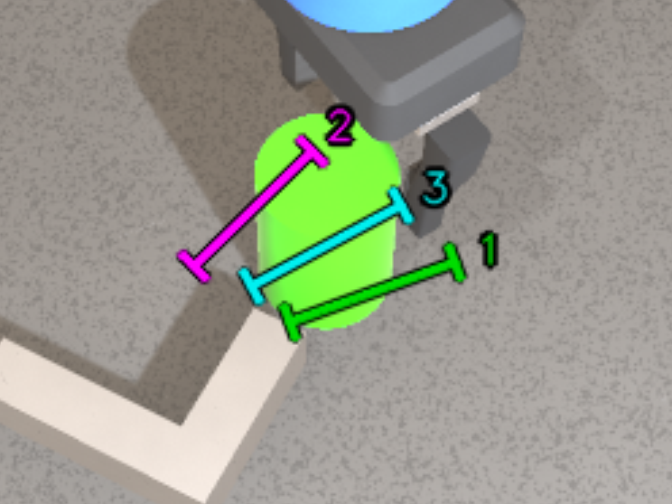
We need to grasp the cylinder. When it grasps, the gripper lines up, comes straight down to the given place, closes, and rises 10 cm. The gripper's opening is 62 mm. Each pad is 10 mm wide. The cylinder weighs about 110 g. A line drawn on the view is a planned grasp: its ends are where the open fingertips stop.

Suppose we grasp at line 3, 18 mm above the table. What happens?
It's held firmly, and lifts cleanly.
